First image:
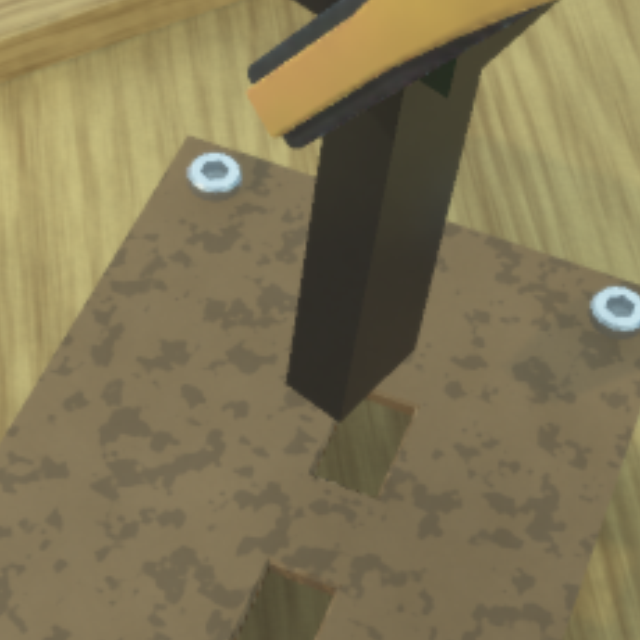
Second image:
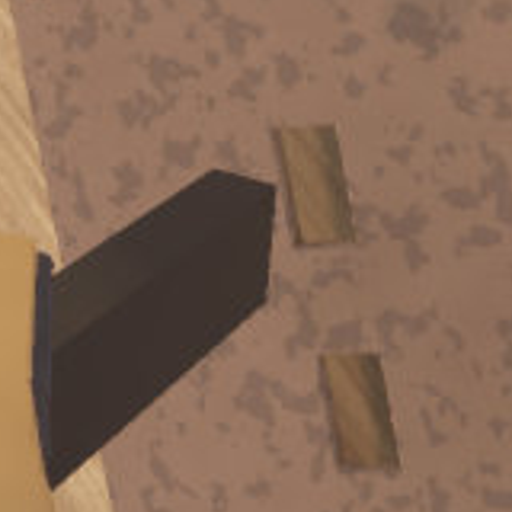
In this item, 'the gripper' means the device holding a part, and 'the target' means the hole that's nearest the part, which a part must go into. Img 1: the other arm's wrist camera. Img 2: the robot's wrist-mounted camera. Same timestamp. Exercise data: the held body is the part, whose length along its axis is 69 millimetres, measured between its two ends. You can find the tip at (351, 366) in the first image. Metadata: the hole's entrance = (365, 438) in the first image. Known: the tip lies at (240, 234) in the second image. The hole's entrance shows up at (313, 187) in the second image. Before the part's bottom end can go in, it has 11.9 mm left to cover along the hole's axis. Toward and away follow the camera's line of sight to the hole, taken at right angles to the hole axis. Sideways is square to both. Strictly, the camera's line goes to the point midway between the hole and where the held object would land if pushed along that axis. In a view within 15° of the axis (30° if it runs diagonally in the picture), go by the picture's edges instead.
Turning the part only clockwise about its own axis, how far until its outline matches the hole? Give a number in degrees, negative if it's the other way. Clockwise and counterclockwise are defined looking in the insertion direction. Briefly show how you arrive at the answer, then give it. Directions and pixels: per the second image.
Across its tip, its midline runs from (208, 225) to (271, 244)
Matched to the hole, that would run from (209, 236) to (271, 233)
So it's rolled about 18° clockwise
Final answer: -18
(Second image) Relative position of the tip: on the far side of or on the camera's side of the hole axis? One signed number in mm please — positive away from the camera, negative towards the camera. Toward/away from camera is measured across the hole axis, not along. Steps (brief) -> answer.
The second image: tip at (240, 234), hole at (313, 187)
The first image: tip at (351, 366), hole at (365, 438)
Let g be the gap along the axis, d the offset away from the second image's camera, and s the offset downward in the second image
s ≈ -0.1 mm
In the second image it looks 8.2 mm out along the axis: 0.51 g + 0.86 d = 8.2
In the first image it looks 6.5 mm out along the axis: 0.59 g - 0.21 d - 0.78 s = 6.5
Solving: g = 11.8 mm, d = 2.5 mm
Final answer: 2.5
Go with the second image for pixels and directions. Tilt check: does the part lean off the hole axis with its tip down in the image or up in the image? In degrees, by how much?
Up, 2°
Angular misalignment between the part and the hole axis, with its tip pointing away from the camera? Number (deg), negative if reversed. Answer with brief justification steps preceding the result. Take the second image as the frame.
Tip at (240, 234)
30 mm back along its center line: (72, 364)
If it were straight, that would be at (61, 352)
The difference has a component of 2.4 px towards the camera
At about 9.81 px/mm, that's 2.4 / 9.81 = 0.2 mm
Its rear end leans asin(0.2 / 30) = 0° that way
Final answer: 0
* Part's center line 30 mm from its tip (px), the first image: (392, 154)
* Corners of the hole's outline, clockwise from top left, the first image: (353, 384), (416, 406), (376, 496), (312, 472)
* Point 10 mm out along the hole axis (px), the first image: (376, 378)
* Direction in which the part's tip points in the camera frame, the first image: [-0.07, 0.59, 0.80]
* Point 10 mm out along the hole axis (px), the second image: (268, 216)
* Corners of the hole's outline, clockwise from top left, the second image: (272, 130), (333, 125), (356, 244), (294, 246)
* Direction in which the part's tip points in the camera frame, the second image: [0.52, -0.17, 0.84]
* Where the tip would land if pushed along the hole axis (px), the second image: (294, 198)
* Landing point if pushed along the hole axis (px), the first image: (339, 439)
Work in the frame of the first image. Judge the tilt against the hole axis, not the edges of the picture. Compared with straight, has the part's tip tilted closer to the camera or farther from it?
Farther from the camera.
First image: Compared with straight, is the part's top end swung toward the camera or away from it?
The top end is swung toward the camera.
